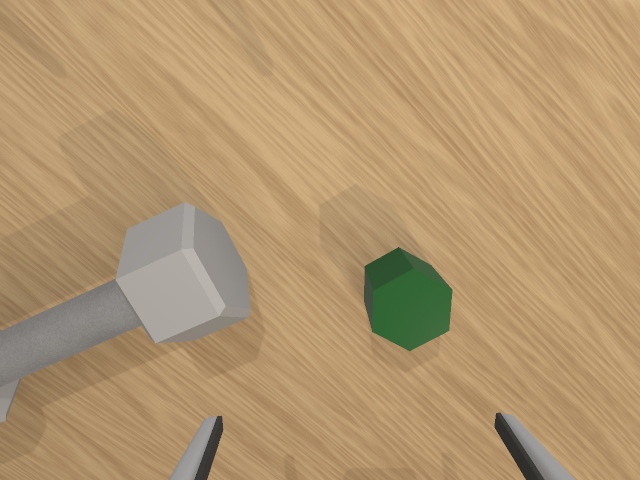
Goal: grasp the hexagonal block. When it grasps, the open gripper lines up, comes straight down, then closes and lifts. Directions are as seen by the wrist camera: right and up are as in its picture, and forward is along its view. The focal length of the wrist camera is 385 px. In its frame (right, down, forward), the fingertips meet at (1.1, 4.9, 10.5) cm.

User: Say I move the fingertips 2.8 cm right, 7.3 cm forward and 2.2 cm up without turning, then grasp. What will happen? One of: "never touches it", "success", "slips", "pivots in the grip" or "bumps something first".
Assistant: success

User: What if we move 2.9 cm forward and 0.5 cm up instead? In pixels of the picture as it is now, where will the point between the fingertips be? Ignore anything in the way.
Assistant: (350, 367)

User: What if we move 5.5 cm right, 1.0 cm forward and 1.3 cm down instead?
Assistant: (537, 449)
